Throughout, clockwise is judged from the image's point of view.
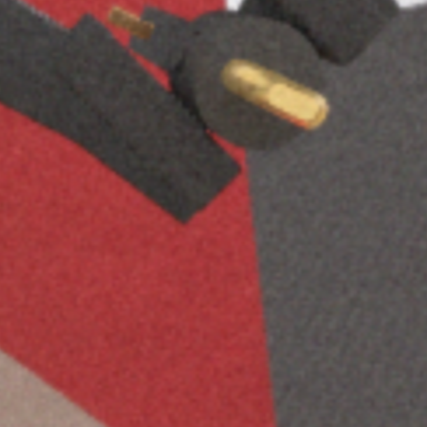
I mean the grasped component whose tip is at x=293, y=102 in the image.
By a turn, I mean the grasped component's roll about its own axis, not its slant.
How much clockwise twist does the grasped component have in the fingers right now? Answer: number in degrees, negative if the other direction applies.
-20

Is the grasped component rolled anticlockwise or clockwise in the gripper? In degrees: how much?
20 degrees anticlockwise
